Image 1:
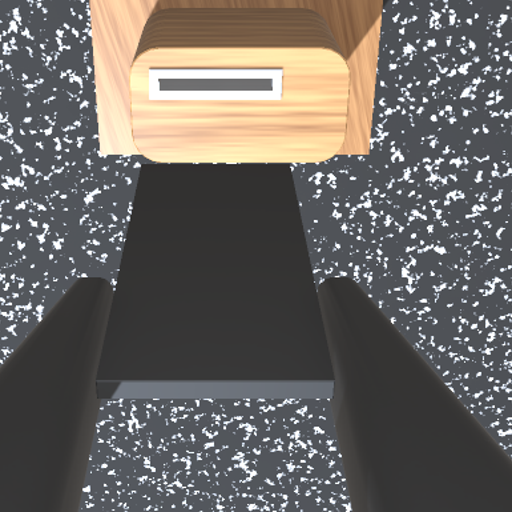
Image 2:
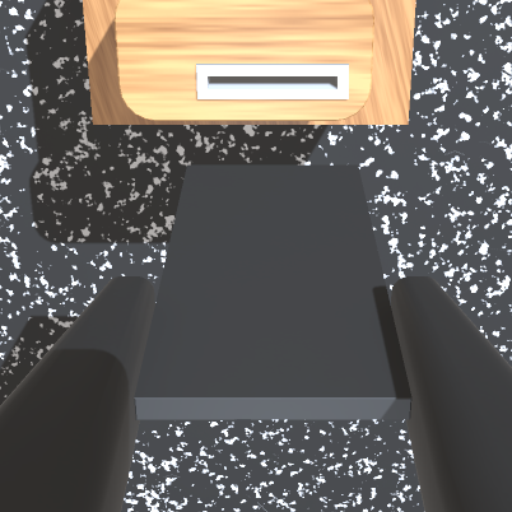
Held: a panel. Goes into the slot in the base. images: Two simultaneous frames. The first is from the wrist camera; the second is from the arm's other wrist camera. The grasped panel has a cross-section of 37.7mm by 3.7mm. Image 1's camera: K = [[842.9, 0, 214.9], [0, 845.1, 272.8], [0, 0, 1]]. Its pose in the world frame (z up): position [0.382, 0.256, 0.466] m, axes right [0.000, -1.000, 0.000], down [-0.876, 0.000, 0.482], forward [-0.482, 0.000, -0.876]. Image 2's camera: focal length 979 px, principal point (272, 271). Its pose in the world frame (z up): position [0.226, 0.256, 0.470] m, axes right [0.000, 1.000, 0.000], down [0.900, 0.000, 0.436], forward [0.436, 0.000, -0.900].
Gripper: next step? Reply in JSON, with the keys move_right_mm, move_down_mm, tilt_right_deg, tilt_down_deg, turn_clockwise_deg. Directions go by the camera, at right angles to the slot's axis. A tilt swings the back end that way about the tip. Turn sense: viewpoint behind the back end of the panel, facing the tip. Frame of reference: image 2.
{"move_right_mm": 0.0, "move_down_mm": 0.0, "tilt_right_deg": 0, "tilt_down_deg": 0, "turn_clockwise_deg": 0}
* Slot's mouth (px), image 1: (215, 84)
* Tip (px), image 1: (215, 170)
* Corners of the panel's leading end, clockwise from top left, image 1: (141, 163), (289, 163), (289, 176), (142, 176)
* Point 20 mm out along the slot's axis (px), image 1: (215, 103)
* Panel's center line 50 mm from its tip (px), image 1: (215, 262)
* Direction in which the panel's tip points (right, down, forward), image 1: [0.00, -0.48, 0.88]
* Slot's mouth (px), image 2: (272, 82)
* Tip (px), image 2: (272, 172)
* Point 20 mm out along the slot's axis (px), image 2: (272, 101)
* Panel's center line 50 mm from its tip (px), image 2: (272, 270)
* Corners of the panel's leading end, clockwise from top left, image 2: (187, 164), (357, 164), (357, 180), (187, 180)
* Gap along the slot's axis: 75.9 mm
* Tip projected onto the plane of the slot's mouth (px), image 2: (272, 82)
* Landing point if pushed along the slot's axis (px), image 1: (215, 84)
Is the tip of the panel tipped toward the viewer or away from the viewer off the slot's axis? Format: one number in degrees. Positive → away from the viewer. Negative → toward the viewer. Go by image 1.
0
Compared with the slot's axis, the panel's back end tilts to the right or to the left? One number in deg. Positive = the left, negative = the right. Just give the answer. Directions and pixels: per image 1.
0
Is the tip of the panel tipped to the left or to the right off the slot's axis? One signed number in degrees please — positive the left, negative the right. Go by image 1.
0
